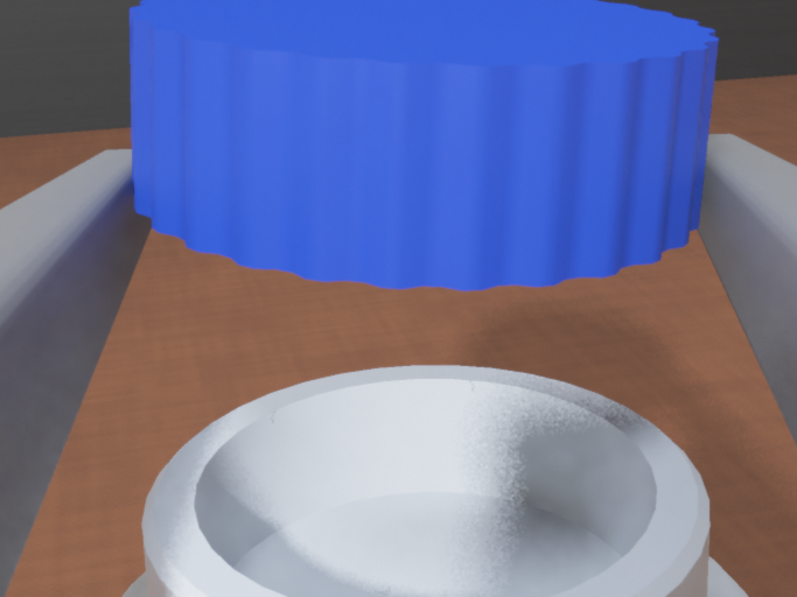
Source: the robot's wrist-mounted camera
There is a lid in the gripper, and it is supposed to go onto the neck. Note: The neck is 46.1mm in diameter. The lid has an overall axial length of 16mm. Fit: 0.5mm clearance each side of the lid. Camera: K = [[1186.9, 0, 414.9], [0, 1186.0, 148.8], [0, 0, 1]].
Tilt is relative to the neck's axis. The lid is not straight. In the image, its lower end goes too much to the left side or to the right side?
left
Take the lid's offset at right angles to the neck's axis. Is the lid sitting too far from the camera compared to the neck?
Yes
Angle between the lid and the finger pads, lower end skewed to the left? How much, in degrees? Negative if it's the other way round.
4
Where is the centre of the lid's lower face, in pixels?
[416, 191]
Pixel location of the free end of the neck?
[424, 476]
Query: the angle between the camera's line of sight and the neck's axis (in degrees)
61 deg
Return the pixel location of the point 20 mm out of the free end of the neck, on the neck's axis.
[418, 247]
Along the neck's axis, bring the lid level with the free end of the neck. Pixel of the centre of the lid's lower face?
[421, 390]
